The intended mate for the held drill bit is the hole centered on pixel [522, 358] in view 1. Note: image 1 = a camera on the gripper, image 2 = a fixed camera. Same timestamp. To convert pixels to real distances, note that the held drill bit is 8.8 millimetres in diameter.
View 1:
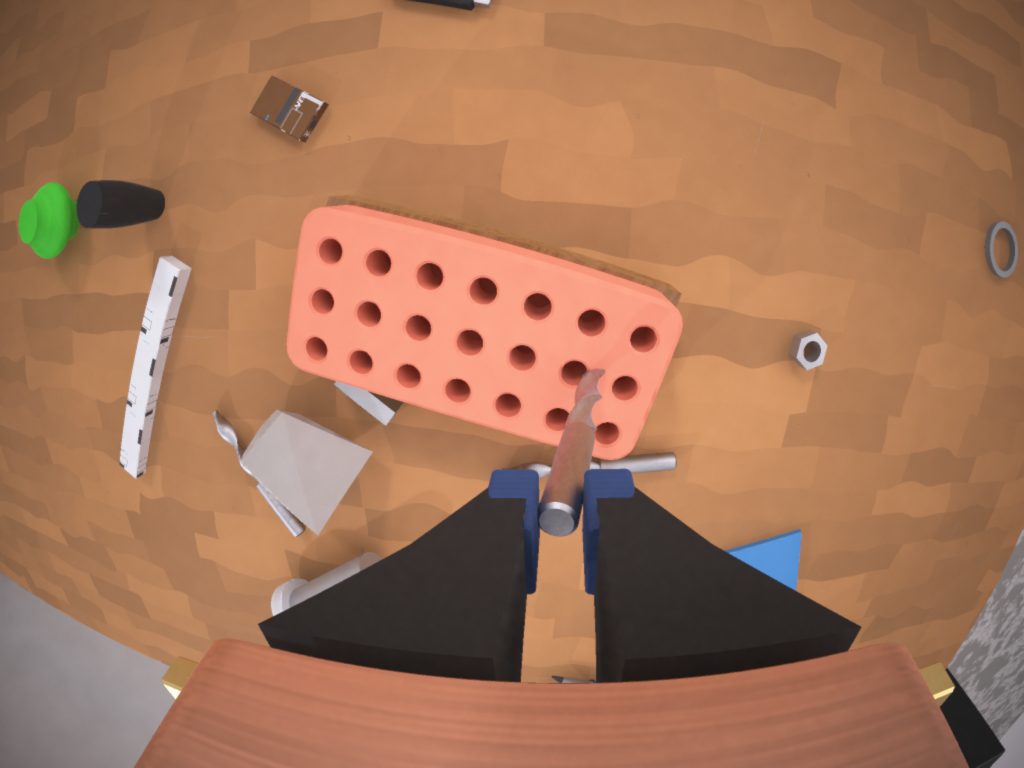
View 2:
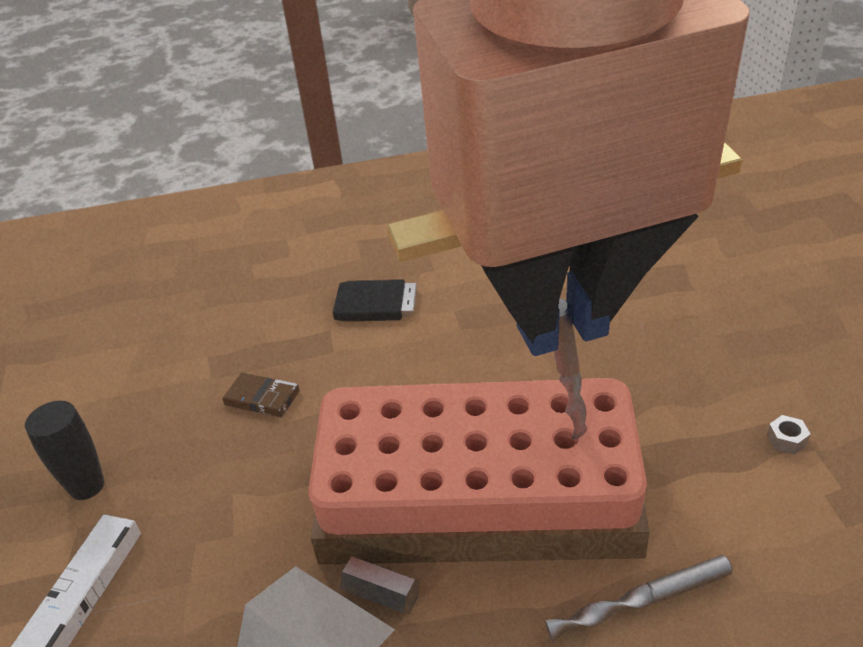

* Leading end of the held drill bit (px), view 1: x=593, y=374
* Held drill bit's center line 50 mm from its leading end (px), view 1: x=577, y=443
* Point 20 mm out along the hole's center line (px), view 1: x=517, y=379
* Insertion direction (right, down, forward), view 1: [0.08, -0.38, 0.92]
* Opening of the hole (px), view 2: x=520, y=439
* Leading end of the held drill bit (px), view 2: x=579, y=432
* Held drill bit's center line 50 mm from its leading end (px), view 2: x=567, y=362
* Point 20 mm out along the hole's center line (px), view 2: x=520, y=411
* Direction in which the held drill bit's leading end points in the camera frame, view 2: [0.23, 0.64, 0.73]
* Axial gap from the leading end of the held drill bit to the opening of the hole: 1 mm
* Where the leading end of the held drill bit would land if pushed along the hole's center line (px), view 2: x=579, y=433
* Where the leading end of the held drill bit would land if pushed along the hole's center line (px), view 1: x=593, y=373
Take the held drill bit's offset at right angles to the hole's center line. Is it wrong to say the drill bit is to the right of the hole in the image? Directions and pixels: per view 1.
No
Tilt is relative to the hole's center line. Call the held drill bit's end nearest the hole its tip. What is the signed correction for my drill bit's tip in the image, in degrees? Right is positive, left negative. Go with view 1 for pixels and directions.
-9°
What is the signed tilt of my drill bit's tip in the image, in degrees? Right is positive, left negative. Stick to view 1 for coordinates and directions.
9°
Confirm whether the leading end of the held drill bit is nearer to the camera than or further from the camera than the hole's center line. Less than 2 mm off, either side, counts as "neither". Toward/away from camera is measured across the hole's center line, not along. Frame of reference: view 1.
Further
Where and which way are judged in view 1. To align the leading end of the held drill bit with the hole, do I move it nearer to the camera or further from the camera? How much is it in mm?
Nearer, 5 mm
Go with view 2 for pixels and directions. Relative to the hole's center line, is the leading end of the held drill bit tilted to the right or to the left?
Right
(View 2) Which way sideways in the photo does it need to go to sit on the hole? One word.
left
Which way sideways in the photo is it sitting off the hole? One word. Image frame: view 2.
right
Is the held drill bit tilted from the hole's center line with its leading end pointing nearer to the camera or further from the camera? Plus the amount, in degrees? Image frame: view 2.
Further, 3°
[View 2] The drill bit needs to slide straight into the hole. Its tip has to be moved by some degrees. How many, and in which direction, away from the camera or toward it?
3 degrees, toward the camera.
